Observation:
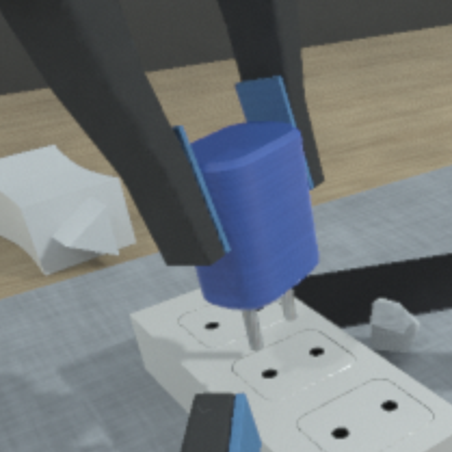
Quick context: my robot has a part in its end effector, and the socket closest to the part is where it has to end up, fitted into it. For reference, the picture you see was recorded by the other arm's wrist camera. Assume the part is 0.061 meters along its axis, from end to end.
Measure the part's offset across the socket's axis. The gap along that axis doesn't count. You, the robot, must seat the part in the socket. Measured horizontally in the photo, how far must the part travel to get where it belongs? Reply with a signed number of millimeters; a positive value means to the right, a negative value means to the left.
+5 mm
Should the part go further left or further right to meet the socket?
right
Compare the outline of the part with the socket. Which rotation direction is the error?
Counterclockwise
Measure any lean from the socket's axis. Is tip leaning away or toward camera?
toward
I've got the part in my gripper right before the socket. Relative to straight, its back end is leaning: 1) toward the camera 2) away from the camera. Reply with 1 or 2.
2
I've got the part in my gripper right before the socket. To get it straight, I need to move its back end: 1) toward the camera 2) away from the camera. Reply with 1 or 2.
1
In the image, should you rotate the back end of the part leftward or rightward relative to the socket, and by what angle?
Rightward, 3°
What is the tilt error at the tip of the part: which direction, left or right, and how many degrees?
Right, 3°
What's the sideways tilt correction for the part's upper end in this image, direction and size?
Right, 3°
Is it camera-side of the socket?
Yes.
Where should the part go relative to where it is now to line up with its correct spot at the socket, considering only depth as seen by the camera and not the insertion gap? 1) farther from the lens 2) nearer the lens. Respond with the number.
1
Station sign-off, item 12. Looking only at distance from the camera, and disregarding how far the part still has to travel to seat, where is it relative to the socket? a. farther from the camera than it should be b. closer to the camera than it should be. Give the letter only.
b
